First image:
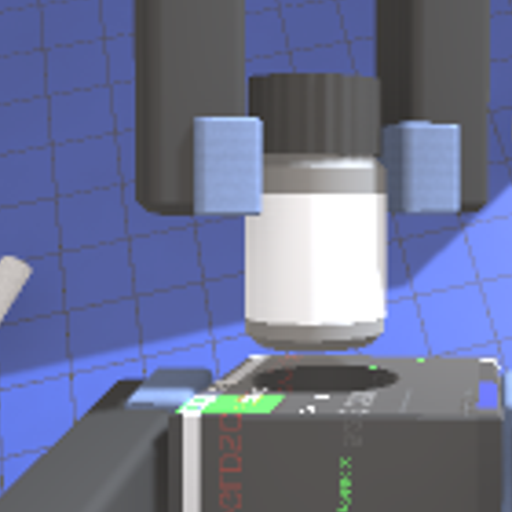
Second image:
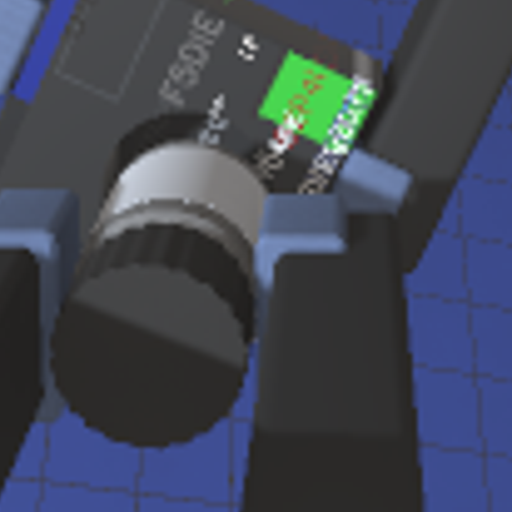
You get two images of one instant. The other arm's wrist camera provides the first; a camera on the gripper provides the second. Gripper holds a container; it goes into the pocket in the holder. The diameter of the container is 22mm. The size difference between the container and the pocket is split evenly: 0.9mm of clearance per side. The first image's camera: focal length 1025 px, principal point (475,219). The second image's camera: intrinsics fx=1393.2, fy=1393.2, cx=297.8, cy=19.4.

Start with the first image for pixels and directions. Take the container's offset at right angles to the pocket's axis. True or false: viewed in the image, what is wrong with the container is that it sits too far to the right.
False
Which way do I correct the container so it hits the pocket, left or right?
right
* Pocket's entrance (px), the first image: (325,378)
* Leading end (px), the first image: (316,342)
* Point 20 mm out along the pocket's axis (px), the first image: (325,253)
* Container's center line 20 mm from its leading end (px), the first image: (316,217)
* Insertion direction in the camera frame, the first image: [-0.01, 1.00, 0.04]
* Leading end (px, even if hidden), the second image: (193,214)
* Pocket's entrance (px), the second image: (187,194)
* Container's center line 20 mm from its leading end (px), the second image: (174,274)
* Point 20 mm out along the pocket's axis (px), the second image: (168,250)
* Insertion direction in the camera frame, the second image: [0.04, -0.22, 0.97]
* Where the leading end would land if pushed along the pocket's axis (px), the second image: (197,199)
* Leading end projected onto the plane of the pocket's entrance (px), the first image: (316,378)
